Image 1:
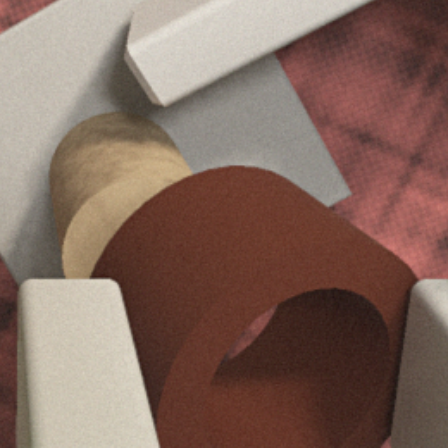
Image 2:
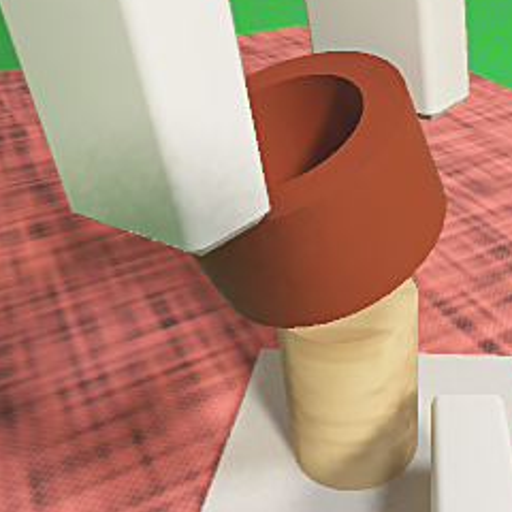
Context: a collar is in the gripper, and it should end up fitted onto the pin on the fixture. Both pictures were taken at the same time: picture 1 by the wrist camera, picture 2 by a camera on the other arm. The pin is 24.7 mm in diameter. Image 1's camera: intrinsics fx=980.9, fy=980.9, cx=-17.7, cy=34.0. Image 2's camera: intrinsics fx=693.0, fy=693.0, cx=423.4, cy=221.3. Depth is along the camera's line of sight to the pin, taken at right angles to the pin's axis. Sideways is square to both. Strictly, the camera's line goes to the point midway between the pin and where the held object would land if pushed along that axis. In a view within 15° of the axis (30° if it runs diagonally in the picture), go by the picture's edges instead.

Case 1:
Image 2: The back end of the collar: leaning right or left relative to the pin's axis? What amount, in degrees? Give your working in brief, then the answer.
Leading end at x=330, y=230
10 mm back along its center line: x=304, y=182
If it were straight, that would be at x=326, y=171
The difference has a component of 22.0 px left
At about 6.97 px/mm, that's 22.0 / 6.97 = 3.2 mm
Its back end leans asin(3.2 / 10) = 19° that way, so its leading end points right
Answer: left, 19 degrees
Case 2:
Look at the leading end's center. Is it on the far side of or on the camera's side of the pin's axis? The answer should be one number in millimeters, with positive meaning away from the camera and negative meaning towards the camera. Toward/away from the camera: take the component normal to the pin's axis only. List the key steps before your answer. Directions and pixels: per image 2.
Image 2: leading end at x=330, y=230, pin at x=346, y=296
Image 1: leading end at x=206, y=292, pin at x=144, y=255
Let g be the gap along the axis, d the offset away from image 2's camera, and s the offset to the right in image 2
s ≈ -1.8 mm
In image 2 it looks 10.3 mm out along the axis: 0.81 g + 0.59 d + 0.01 s = 10.3
In image 1 it looks 6.0 mm across the axis (right is positive): -0.93 d - 0.36 s = 6.0
Solving: g = 16.9 mm, d = -5.8 mm
Answer: -5.8
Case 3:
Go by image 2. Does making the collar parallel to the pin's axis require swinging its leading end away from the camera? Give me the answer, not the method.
no
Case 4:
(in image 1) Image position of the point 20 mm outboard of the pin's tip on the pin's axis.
x=168, y=320
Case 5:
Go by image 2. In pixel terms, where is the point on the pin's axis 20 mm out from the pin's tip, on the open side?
x=340, y=194
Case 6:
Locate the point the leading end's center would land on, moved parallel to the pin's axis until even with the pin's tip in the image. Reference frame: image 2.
x=337, y=317
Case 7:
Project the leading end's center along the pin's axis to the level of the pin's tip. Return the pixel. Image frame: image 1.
x=181, y=241
